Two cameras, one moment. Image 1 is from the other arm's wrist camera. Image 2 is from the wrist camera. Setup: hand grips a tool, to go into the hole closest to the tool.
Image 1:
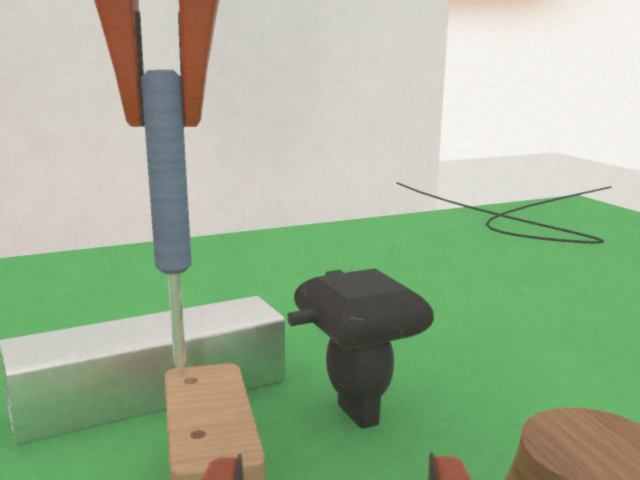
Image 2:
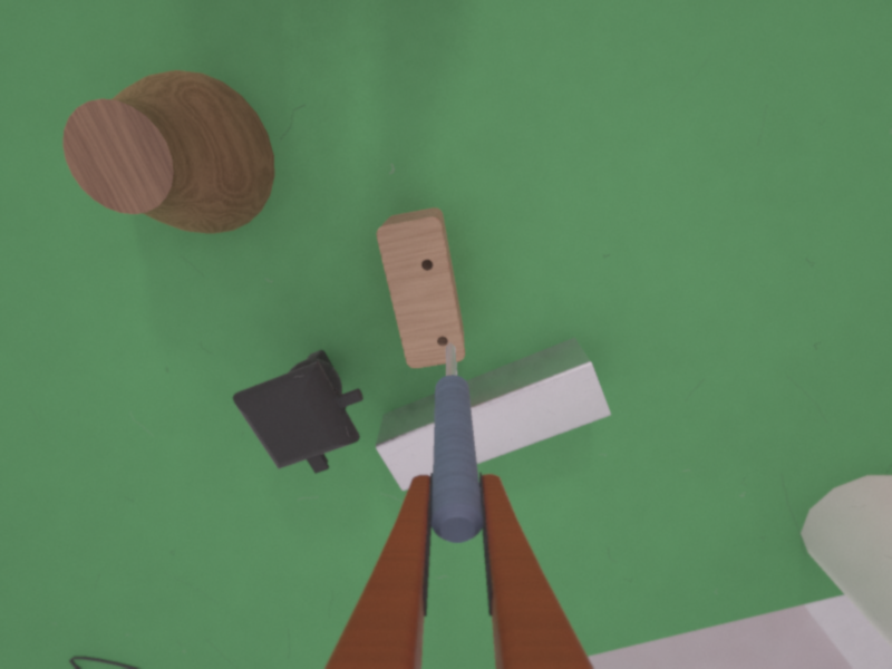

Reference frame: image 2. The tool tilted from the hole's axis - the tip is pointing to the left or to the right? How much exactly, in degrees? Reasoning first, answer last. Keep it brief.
Tip at (450,342)
50 mm back along its center line: (452,407)
If it were straight, that would be at (449,405)
The difference has a component of 3.1 px to the right
At about 3.16 px/mm, that's 3.1 / 3.16 = 1.0 mm
Its back end leans asin(1.0 / 50) = 1° that way, so its tip points to the left
Answer: 1° left
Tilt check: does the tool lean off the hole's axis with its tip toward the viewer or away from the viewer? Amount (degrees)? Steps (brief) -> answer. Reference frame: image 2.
If it were straight, the tool would be seen about 23° from end-on
It's seen about 24° from end-on
Its back end leans 24 - 23 = 1° away from the viewer, so its tip points toward the viewer
Answer: 1° toward
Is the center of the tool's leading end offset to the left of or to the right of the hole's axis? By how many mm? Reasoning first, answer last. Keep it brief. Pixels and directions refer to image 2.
Tip at (450,342), hole at (442,341)
Gap along the axis ≈ 1.5 mm
Pushed straight in, it lands at (450,341)
Its miss has a component of 7.7 px to the right
Scale that way ≈ 2.37 px/mm
Offset = 7.7 / 2.37 = 3.2 mm
Answer: 3.2 mm right
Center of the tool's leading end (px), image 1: (180,376)
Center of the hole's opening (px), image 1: (190,380)
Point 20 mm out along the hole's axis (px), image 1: (188,325)
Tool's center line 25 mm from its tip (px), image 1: (176,306)
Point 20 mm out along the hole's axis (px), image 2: (441,361)
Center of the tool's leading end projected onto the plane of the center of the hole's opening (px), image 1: (181,380)
